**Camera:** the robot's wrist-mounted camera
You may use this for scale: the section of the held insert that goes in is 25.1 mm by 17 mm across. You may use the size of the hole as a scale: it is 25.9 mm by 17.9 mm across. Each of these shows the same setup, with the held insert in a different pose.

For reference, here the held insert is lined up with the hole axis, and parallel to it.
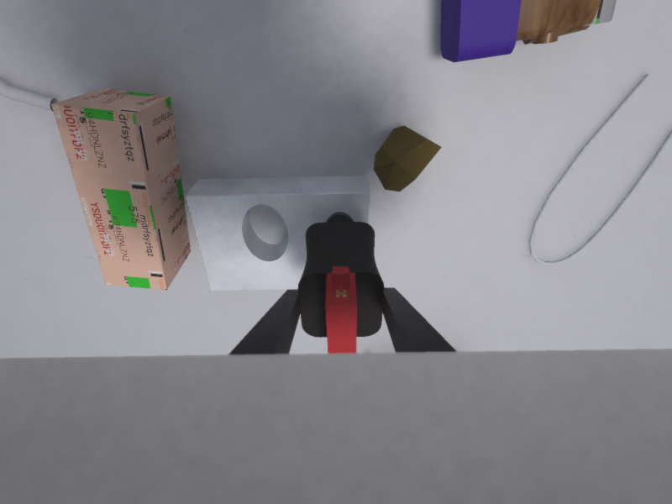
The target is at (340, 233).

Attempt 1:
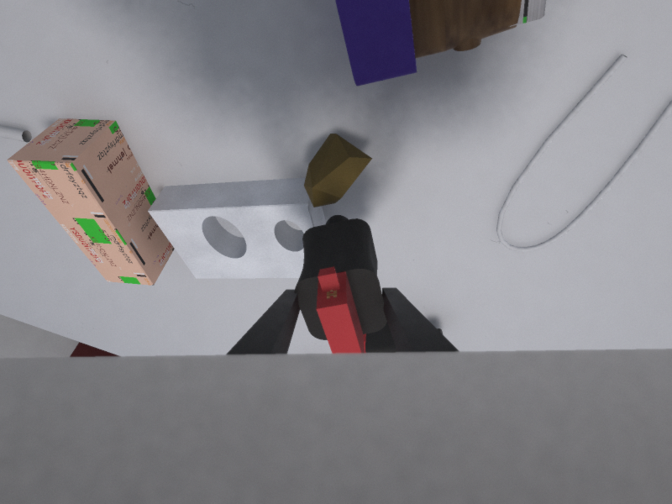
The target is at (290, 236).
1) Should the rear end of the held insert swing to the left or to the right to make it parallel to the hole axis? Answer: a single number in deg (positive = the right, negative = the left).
-3.5
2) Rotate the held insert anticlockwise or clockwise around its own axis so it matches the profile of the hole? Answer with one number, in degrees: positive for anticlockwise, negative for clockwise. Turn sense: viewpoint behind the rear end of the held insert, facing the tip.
-5.2
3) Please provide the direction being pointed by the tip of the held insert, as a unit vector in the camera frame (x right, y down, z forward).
[0.00, -0.55, 0.84]

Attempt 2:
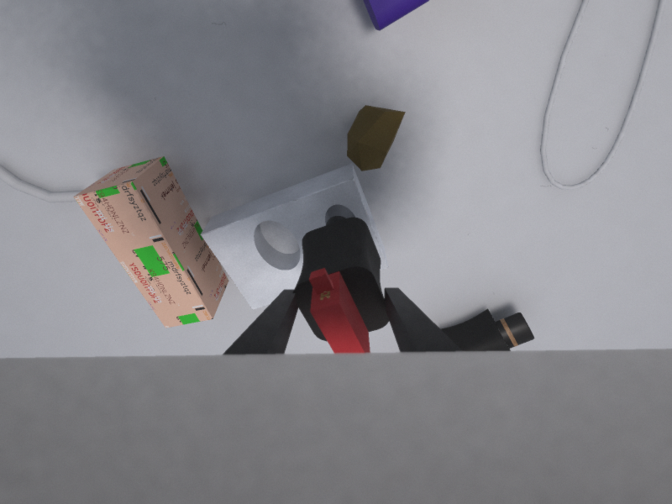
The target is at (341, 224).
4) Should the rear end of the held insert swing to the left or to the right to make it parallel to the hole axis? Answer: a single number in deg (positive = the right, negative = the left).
+0.4
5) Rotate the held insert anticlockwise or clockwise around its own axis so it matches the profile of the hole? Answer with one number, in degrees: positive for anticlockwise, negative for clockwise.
0.0
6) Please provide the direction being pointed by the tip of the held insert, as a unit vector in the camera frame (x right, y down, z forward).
[0.01, -0.54, 0.84]

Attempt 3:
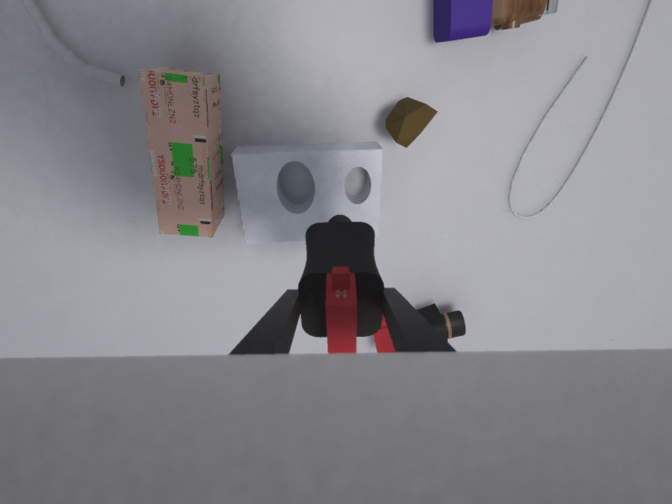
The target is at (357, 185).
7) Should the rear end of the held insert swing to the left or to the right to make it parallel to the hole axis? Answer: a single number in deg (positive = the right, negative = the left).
+5.1
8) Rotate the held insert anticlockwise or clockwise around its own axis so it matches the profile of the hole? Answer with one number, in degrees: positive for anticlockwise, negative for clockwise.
-0.3
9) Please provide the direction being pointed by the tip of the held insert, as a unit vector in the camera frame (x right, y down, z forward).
[0.00, -0.55, 0.84]

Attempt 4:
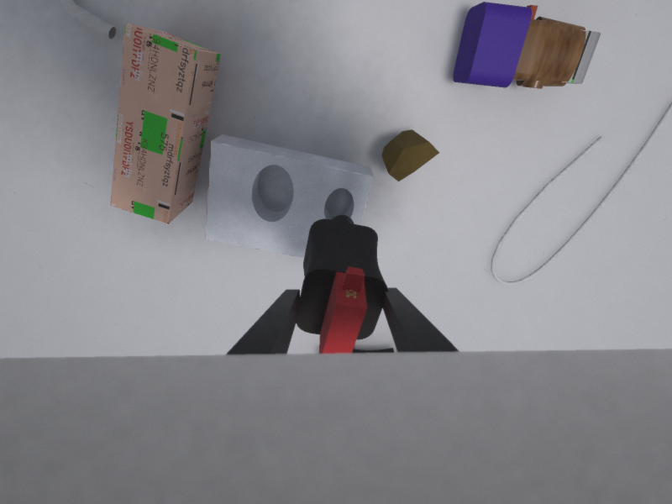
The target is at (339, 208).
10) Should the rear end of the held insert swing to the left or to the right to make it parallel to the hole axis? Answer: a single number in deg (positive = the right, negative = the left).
-0.2
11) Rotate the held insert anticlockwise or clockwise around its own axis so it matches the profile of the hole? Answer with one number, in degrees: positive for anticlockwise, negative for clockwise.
-0.4
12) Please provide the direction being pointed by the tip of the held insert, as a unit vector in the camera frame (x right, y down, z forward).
[0.00, -0.55, 0.84]

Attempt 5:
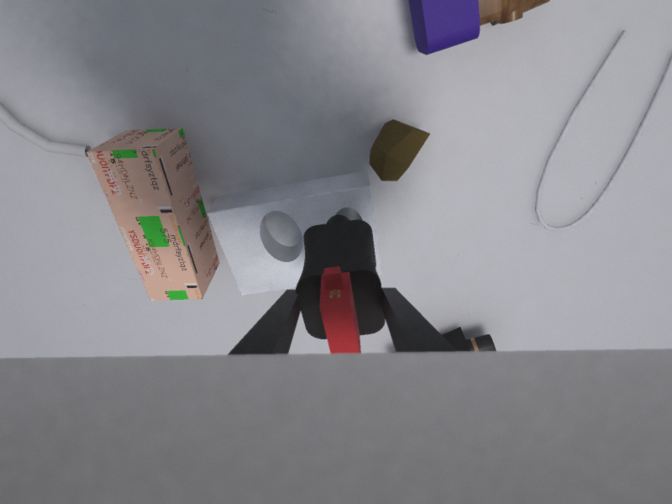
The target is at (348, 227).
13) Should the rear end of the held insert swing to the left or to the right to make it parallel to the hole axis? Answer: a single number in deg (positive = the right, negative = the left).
0.0
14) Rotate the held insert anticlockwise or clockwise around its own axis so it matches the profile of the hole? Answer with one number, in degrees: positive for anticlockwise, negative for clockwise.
+1.4
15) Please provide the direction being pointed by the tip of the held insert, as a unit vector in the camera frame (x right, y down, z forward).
[0.00, -0.55, 0.84]
